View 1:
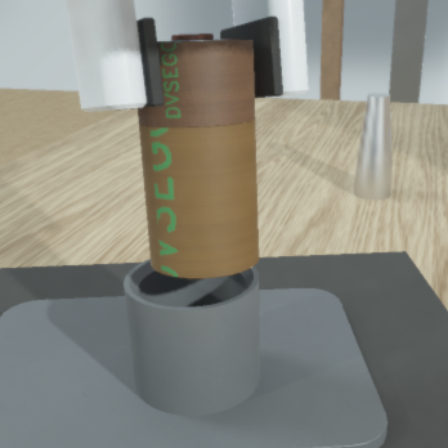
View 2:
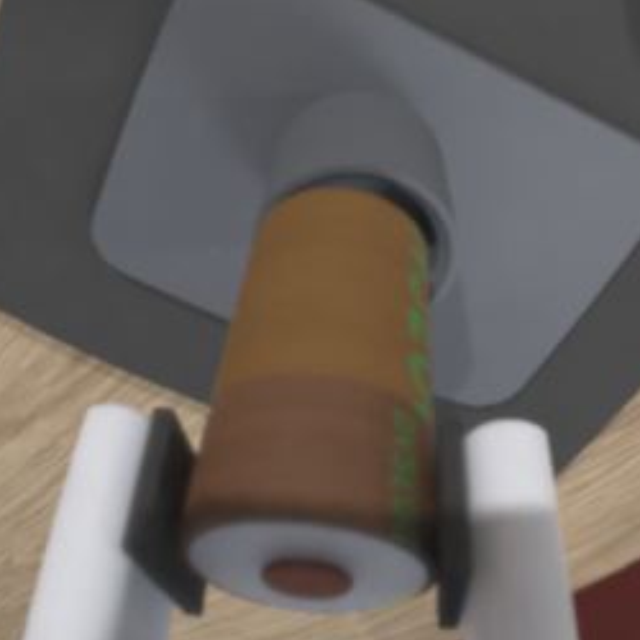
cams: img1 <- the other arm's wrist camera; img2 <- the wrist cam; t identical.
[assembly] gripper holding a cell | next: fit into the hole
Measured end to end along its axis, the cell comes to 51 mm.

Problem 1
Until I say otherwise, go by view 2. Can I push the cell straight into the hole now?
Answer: Not yet. Tilt the cell's tail end 2 degrees to the right and 6 degrees nearer to the camera, pivoting on its tip. Move the cell 2.4 mm to the right and 3.5 mm further from the camera. Then slide it straight in.

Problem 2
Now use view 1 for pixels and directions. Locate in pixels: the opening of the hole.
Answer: (191, 277)

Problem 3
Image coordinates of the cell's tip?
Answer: (205, 261)

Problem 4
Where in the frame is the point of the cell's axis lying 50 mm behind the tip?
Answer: (192, 40)

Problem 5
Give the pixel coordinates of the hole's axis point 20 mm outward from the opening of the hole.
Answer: (187, 200)

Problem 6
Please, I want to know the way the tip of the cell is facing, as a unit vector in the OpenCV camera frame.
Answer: [0.03, 0.95, 0.32]

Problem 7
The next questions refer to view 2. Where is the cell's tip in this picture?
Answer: (339, 257)

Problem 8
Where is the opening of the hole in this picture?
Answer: (355, 257)

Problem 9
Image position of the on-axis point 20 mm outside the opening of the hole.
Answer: (352, 341)

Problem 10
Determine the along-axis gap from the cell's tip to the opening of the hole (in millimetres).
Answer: 5.3 mm

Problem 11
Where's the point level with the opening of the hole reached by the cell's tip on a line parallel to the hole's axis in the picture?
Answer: (341, 237)

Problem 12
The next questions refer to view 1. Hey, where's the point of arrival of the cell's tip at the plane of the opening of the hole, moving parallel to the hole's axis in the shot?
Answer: (206, 280)

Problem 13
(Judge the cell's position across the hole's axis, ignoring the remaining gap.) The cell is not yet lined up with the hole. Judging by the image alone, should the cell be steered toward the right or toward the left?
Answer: Toward the left
